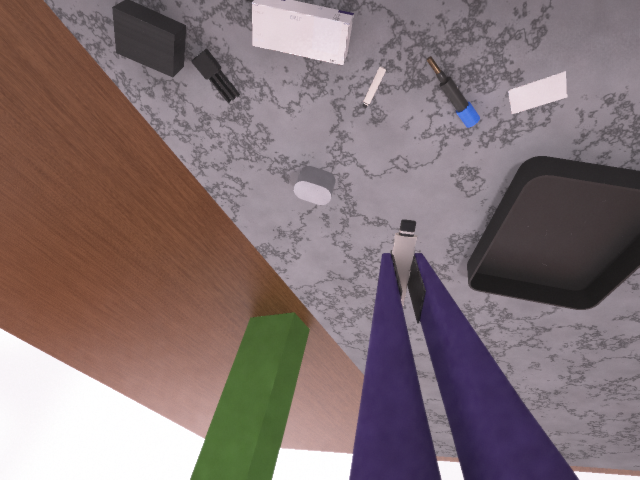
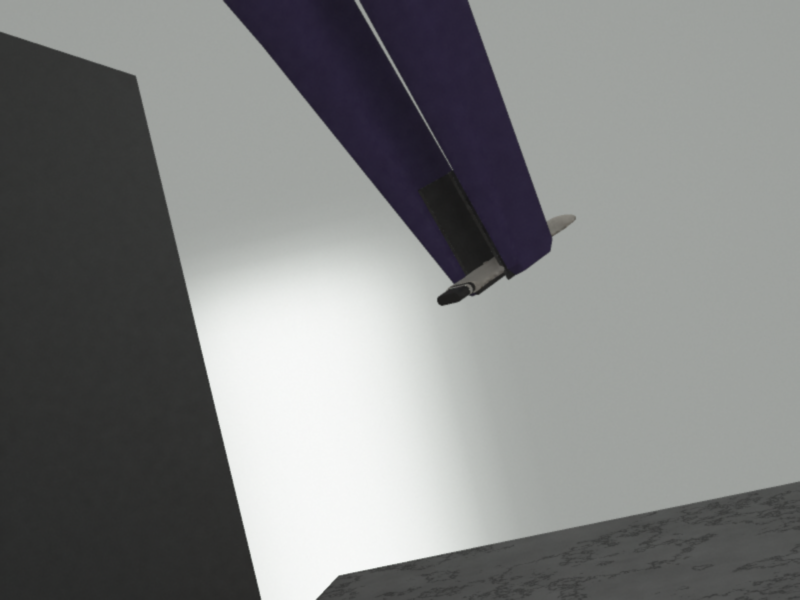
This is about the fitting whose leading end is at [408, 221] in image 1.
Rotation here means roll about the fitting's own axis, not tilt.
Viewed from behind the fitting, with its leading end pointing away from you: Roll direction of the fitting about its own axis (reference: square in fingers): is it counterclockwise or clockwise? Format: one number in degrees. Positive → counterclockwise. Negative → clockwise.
+11
